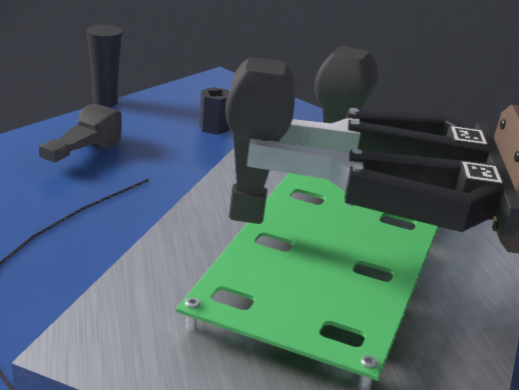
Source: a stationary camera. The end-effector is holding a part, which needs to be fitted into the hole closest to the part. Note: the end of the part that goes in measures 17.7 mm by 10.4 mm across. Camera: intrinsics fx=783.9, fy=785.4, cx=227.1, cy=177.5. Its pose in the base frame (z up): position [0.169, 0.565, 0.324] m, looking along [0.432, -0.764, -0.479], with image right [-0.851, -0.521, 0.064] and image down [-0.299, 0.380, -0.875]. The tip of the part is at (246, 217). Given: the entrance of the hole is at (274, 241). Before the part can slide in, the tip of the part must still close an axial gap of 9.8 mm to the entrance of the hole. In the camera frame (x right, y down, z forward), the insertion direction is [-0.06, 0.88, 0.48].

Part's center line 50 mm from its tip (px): (257, 128)
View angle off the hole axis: 57 deg
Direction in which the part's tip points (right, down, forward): [-0.10, 0.87, 0.49]
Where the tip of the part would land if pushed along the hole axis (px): (244, 233)
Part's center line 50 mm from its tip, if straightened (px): (254, 127)
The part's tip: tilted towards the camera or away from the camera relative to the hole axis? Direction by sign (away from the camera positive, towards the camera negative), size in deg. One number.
1
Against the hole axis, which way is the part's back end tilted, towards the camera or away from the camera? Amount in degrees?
Towards, 1 deg
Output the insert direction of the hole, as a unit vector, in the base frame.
[0.00, 0.00, -1.00]
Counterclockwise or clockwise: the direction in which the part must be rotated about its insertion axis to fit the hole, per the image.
clockwise
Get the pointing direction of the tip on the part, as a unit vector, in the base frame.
[0.04, 0.00, -1.00]
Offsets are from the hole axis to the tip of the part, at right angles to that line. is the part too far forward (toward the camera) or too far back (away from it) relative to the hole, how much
too far back, 5.2 mm
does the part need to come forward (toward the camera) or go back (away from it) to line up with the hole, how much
forward, 5.2 mm
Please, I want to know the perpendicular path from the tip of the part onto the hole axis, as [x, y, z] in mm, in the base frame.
[-16.2, -2.2, 0.0]
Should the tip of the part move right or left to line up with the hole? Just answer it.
Right
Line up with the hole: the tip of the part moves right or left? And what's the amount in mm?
Right, 15.5 mm
